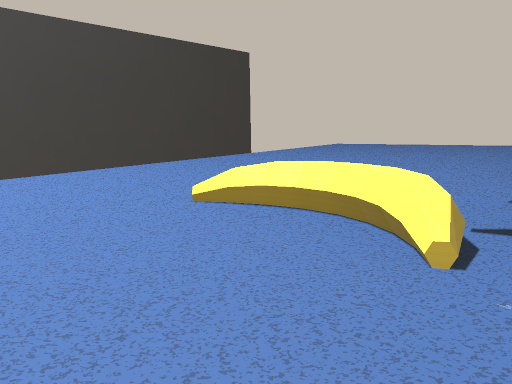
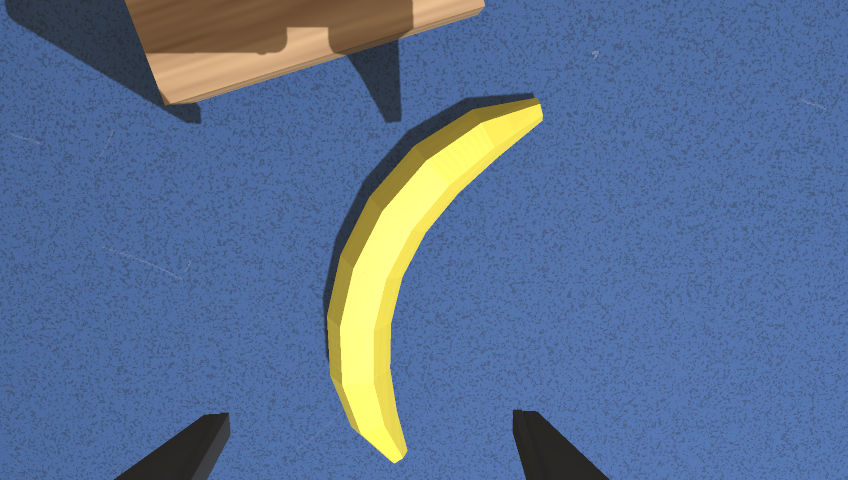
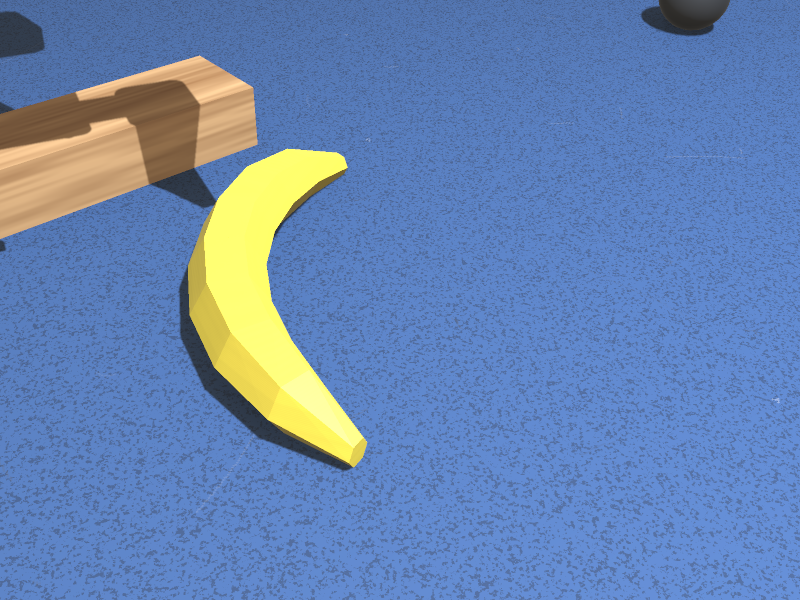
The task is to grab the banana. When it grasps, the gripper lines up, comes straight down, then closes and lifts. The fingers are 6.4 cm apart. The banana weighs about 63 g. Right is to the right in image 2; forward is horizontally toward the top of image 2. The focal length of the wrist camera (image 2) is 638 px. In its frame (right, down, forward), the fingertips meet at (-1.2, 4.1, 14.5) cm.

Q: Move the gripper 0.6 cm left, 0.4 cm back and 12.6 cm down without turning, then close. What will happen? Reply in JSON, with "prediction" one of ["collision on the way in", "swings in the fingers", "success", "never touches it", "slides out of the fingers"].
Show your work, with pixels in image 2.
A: Open fingertips: (301, 278) and (453, 277)
Their height above the table: 0.8 cm
Way in: clear.
The fingers overlap it by 1.5 cm from their tips.
Width at the pads: 2.8 cm
Once gripped, the pads press on it about 20° from head-on.
Weight: about 63 g
Center of mass: (394, 273), 1.0 cm horizontally from the middle of where it's gripped
The pads can hold that.
Answer: {"prediction": "success"}

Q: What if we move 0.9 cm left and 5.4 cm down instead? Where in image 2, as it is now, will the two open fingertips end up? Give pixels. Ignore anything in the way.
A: (249, 334) and (456, 332)

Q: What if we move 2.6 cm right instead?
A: (344, 422) and (625, 419)

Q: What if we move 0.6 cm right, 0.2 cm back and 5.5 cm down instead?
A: (300, 337) and (505, 335)

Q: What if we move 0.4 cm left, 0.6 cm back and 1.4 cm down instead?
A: (232, 416) and (488, 413)

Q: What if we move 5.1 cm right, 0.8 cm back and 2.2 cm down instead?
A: (449, 407) and (689, 405)

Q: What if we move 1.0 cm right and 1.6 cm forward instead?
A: (269, 358) and (558, 355)
